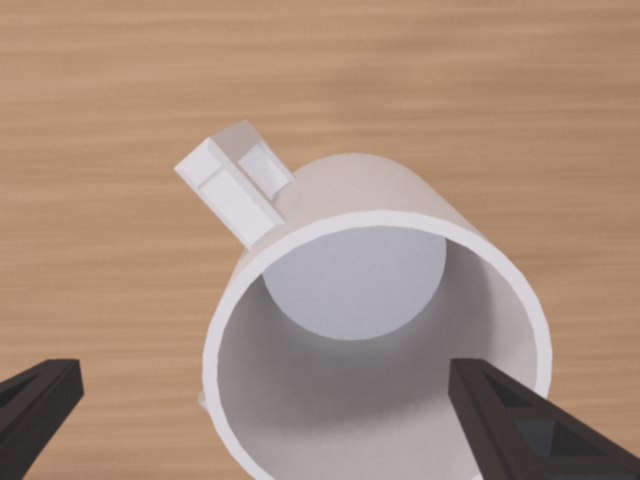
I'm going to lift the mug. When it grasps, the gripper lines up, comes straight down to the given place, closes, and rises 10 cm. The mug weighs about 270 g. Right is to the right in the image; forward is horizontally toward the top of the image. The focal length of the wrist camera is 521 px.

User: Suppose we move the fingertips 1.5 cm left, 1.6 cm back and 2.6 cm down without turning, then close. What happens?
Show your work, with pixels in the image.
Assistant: Open fingertips: [75, 377] and [357, 377]
Their height above the table: 10.3 cm
Way in: clear.
Between the pads: nothing. They close 0.3 cm short of it.
Answer: The fingers miss it, and close on air.

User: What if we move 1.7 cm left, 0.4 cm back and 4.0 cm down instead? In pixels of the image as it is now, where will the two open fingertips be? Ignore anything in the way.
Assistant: [87, 306] and [347, 305]

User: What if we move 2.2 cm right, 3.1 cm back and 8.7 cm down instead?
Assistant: [260, 324] and [447, 323]
